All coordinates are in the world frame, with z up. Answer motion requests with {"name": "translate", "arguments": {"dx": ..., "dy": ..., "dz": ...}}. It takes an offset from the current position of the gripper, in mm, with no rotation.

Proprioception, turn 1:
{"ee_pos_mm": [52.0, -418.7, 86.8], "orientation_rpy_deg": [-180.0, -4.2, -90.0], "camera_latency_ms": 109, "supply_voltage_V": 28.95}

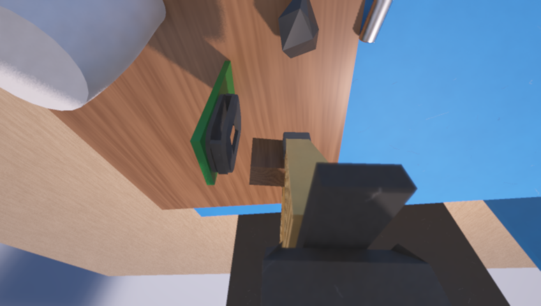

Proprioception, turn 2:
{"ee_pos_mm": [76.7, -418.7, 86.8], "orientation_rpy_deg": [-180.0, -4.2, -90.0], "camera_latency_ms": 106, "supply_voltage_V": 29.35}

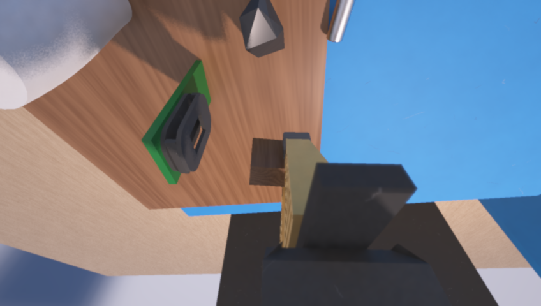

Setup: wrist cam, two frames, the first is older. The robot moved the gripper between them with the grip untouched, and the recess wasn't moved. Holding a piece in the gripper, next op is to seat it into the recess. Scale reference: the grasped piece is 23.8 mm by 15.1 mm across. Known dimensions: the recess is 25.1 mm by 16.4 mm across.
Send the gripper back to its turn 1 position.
{"name": "translate", "arguments": {"dx": -24.7, "dy": 0.0, "dz": 0.0}}
